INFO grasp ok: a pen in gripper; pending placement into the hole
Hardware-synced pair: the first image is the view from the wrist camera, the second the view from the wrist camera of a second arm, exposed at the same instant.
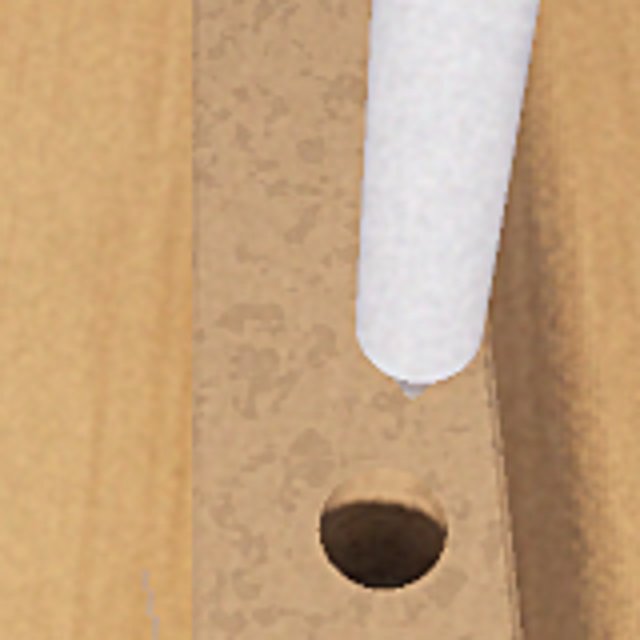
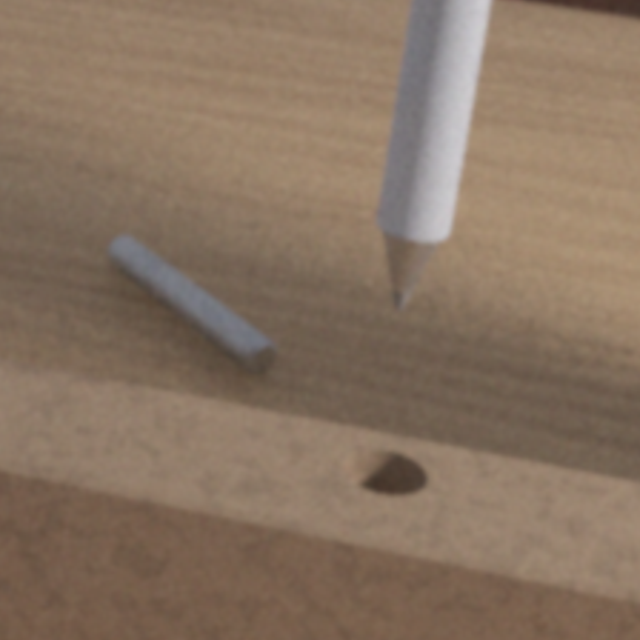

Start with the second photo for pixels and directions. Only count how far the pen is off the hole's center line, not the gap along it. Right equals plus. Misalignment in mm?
-1.4 mm
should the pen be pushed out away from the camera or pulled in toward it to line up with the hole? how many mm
pulled in toward the camera, 2.1 mm
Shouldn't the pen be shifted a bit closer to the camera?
Yes
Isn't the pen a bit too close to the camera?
No
